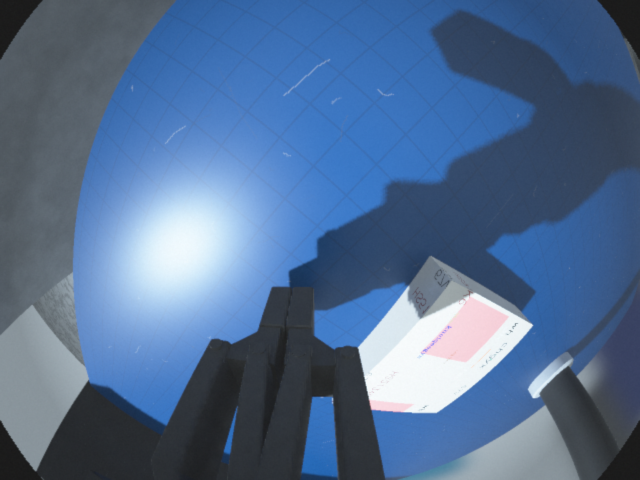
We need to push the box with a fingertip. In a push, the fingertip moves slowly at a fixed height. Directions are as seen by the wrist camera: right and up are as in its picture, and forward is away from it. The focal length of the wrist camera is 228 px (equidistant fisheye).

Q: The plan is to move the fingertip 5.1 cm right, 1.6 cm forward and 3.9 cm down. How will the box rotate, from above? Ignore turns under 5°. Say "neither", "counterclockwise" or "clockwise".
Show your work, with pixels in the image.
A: The push goes from [293, 307] to [383, 358].
In the image, it goes mostly right.
The center of mass is at [438, 358]. Projected to the push's height, it's at [436, 354].
The push's line passes below the center of mass.
Pushing right, below the center of mass, turns it counterclockwise.
Answer: counterclockwise
